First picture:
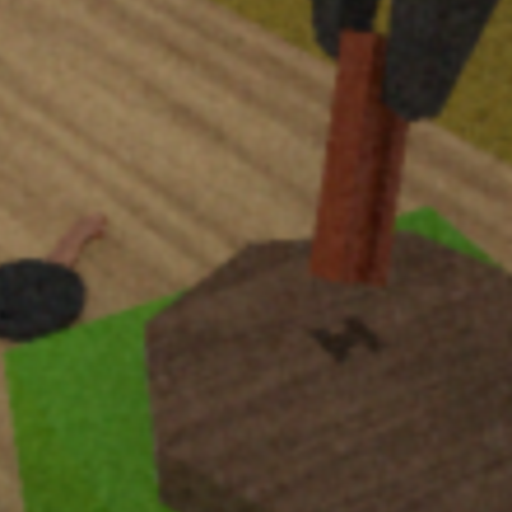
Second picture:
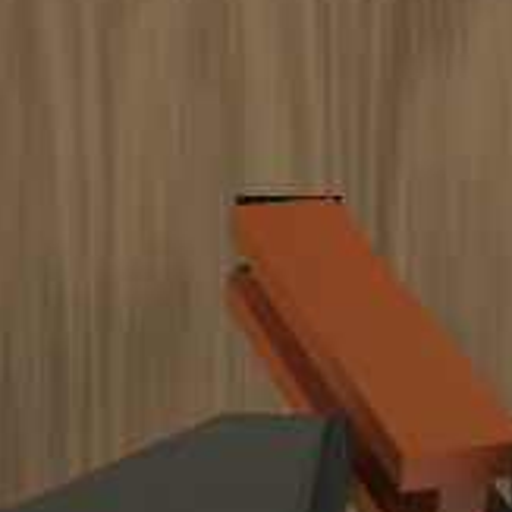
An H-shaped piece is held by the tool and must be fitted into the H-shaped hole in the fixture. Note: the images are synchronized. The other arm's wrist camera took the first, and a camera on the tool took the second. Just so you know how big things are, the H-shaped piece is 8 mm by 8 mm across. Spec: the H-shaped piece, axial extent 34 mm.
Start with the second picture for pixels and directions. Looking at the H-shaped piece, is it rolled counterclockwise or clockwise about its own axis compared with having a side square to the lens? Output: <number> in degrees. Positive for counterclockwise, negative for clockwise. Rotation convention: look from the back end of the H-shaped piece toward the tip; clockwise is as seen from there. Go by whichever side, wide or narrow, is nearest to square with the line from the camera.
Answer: -35

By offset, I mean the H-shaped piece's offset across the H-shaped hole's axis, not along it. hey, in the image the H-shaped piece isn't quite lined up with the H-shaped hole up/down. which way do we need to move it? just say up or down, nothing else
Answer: down

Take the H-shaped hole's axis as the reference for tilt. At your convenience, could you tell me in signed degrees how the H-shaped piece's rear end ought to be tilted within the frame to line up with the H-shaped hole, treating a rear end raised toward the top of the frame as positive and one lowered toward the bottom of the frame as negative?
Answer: +21°

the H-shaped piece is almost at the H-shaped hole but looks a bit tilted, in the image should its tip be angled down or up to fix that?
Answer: its tip should be angled down.
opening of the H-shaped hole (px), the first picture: (347, 339)
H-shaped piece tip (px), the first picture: (346, 280)
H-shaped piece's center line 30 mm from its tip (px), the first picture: (377, 66)
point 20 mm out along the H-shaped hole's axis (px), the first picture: (353, 225)
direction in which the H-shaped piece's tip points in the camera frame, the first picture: [-0.14, 0.99, 0.09]
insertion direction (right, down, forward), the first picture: [-0.01, 0.81, 0.59]
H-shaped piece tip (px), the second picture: (278, 250)
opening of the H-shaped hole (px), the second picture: (288, 248)
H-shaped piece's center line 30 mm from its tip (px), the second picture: (434, 467)
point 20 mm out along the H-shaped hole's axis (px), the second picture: (270, 271)
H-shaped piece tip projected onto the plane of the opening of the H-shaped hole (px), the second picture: (288, 239)
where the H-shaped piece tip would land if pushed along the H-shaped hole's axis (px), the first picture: (343, 340)
